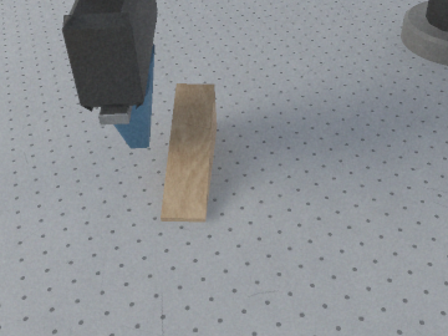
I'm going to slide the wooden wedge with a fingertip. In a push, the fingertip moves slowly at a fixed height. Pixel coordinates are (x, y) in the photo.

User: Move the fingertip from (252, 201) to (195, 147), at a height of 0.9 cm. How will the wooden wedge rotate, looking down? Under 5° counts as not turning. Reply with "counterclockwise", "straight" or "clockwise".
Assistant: clockwise
